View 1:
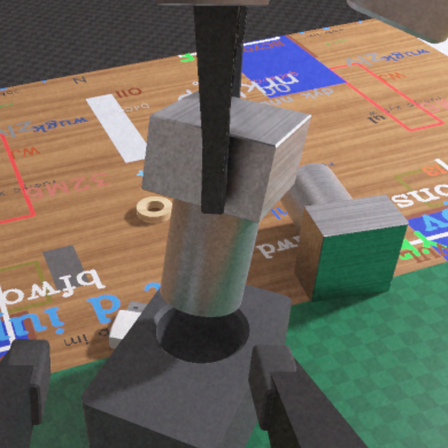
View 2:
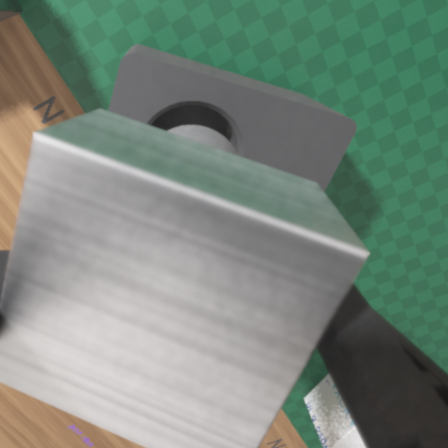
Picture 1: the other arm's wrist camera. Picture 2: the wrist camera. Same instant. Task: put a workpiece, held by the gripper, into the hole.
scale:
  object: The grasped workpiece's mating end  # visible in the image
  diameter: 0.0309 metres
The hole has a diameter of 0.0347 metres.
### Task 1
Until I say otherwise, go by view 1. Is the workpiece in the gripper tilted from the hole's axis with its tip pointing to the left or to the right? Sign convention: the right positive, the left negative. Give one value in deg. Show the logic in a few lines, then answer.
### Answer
Tip at (200, 294)
50 mm back along its center line: (224, 166)
If it were straight, that would be at (204, 177)
The difference has a component of 20.3 px to the right
At about 3.07 px/mm, that's 20.3 / 3.07 = 6.6 mm
Its rear end leans asin(6.6 / 50) = 8° that way, so its tip points to the left
Final answer: -8

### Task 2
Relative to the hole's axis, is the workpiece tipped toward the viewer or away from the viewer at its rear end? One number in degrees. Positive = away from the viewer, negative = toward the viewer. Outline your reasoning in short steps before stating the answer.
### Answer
If it were straight, the workpiece would be seen about 49° from end-on
It's seen about 60° from end-on
Its rear end leans 60 - 49 = 11° away from the viewer, so its tip points toward the viewer
Final answer: +11

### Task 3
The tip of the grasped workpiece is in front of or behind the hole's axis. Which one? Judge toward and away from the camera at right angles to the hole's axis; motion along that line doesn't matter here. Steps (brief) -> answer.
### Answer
View 1: tip at (200, 294), hole at (200, 327)
View 2: tip at (191, 173), hole at (190, 153)
Let g be the gap along the axis, d the offset away from view 1's camera, and s the offset to the right in view 1
s ≈ -0.2 mm
In view 1 it looks 12.7 mm out along the axis: 0.72 g + 0.7 d = 12.7
In view 2 it looks -1.2 mm across the axis (right is positive): -0.98 d + 0.18 s = -1.2
Solving: g = 16.5 mm, d = 1.2 mm
Final answer: Behind
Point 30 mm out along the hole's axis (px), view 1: (202, 268)
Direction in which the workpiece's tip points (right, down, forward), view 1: [-0.10, 0.82, 0.57]
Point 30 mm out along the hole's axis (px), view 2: (200, 192)
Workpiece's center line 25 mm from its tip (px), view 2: (181, 204)
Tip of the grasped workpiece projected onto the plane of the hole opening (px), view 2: (186, 154)
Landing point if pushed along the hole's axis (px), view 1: (199, 325)

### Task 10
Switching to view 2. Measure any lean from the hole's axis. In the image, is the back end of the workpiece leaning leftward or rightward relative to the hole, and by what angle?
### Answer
Leftward, 9°
